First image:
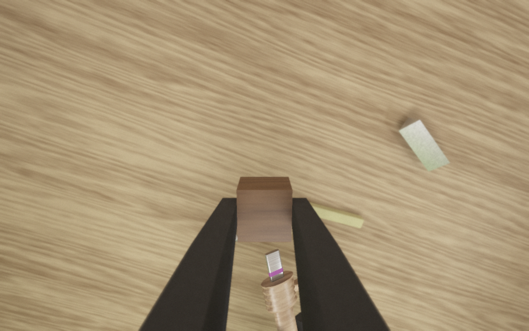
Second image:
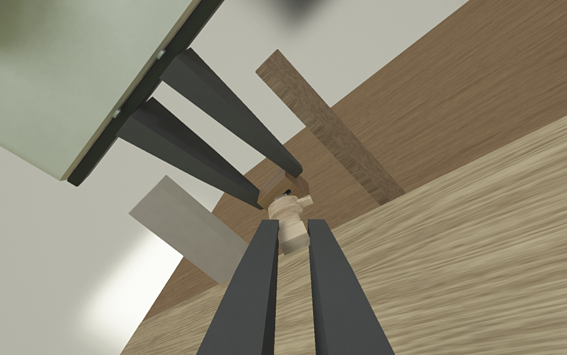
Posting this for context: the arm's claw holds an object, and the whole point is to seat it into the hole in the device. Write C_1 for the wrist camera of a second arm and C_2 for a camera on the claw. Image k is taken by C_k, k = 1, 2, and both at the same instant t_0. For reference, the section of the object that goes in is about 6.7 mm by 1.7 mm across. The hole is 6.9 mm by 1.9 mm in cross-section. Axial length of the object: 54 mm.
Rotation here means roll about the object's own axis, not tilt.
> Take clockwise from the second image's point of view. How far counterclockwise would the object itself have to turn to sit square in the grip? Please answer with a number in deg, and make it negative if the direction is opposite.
-21.1

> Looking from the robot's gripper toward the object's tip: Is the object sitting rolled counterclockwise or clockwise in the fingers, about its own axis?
Counterclockwise
